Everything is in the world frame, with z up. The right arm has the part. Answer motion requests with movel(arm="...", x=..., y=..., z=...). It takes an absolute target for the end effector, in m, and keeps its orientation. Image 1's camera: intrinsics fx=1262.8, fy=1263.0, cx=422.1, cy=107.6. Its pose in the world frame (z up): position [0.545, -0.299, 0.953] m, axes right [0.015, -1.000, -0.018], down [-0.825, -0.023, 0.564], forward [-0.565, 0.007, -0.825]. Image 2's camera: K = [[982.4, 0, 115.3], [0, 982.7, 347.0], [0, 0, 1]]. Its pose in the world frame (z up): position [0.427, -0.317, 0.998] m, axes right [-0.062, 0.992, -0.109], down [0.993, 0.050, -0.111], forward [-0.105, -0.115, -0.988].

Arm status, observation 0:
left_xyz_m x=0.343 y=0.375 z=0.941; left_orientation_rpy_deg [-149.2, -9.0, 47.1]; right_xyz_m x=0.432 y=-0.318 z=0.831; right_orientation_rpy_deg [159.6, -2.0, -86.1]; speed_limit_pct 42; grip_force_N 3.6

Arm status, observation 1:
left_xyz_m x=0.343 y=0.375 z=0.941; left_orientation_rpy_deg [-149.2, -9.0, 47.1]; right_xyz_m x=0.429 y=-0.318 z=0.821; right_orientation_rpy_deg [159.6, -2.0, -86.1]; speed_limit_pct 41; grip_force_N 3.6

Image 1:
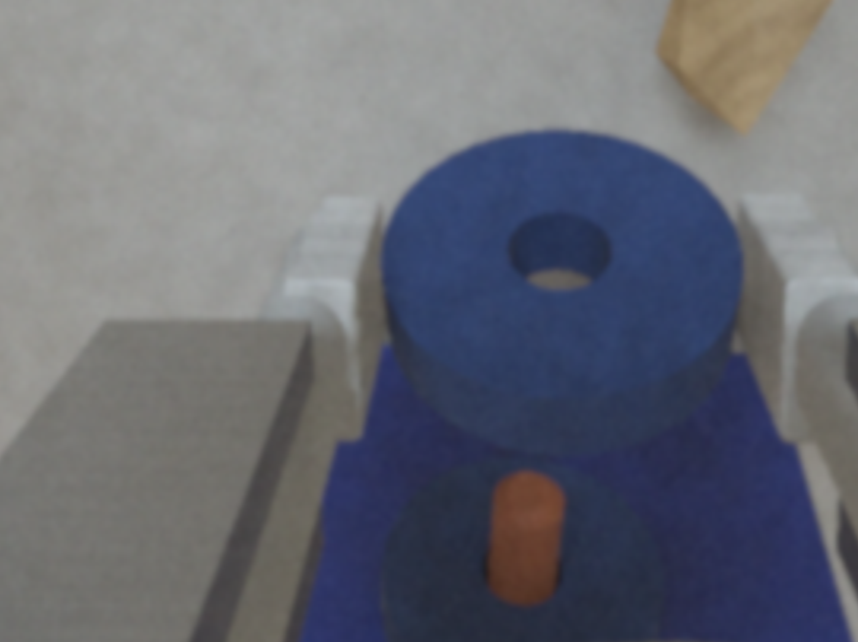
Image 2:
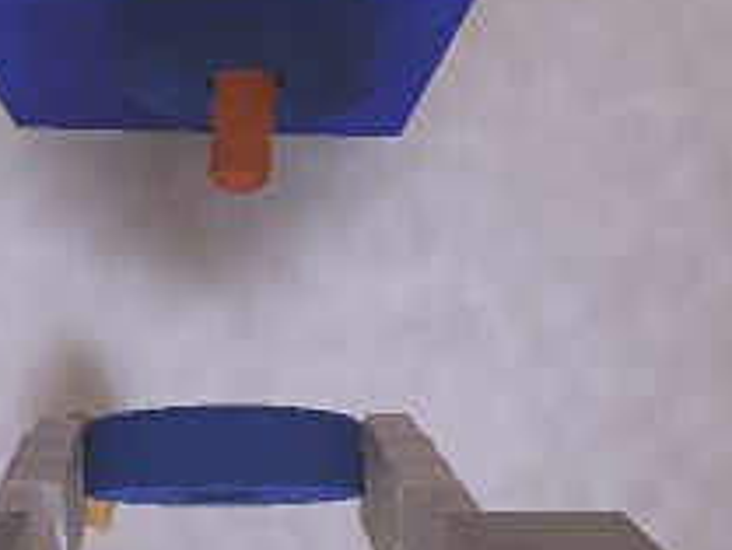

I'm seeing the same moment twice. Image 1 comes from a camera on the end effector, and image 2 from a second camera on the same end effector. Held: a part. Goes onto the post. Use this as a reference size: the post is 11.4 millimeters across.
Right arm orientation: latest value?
[159.6, -2.0, -86.1]
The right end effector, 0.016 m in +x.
movel(arm="right", x=0.445, y=-0.318, z=0.821)
